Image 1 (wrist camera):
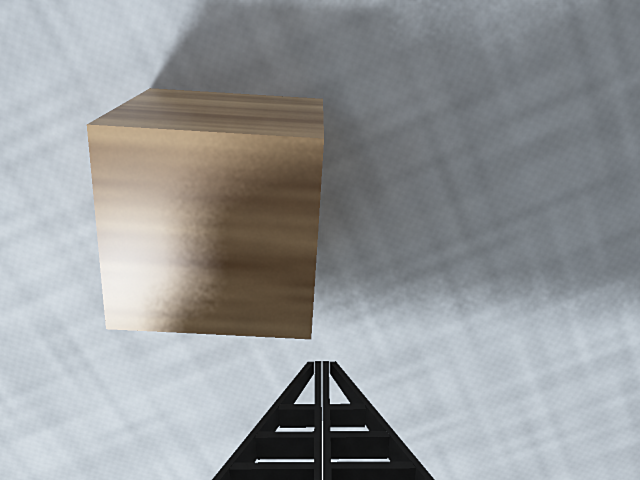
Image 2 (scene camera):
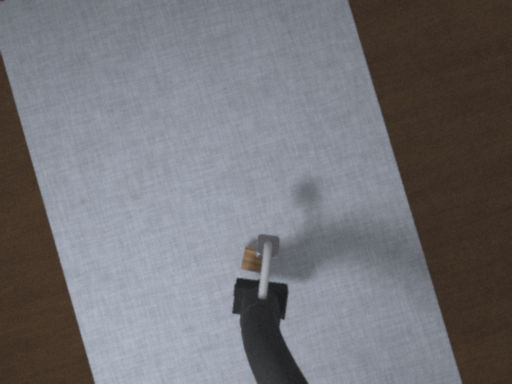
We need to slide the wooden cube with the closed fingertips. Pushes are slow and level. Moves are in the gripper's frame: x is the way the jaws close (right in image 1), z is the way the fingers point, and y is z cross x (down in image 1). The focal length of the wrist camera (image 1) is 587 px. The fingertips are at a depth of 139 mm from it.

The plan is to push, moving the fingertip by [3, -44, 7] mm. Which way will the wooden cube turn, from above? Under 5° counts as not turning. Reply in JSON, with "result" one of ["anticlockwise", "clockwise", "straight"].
{"result": "anticlockwise"}
